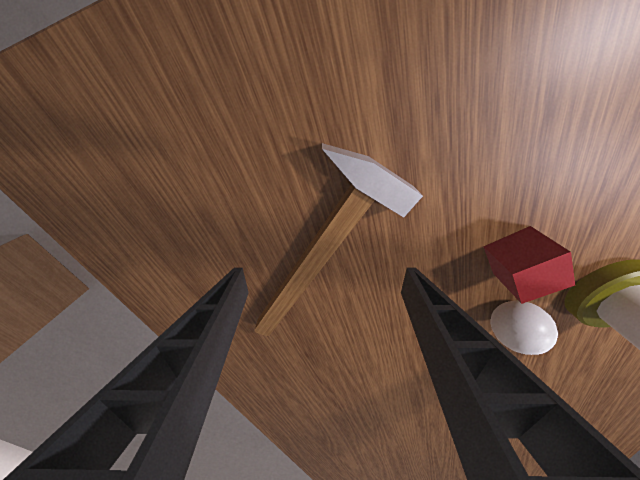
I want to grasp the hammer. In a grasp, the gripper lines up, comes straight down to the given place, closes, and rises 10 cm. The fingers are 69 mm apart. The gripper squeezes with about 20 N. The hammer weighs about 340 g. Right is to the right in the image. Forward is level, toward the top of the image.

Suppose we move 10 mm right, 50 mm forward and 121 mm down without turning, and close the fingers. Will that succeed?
No

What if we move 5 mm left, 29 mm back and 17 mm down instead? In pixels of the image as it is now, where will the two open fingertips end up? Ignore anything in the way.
(254, 298) and (376, 299)

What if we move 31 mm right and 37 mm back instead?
(317, 334) and (450, 334)

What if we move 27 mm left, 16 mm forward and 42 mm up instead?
(78, 345) and (355, 346)

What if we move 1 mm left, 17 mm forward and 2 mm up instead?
(235, 252) and (411, 251)

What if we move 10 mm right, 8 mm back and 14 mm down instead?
(274, 273) and (411, 273)

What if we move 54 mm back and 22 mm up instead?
(251, 395) and (395, 396)

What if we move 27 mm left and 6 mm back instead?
(188, 290) and (340, 290)

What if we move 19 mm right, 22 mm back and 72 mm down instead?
(303, 237) and (395, 236)
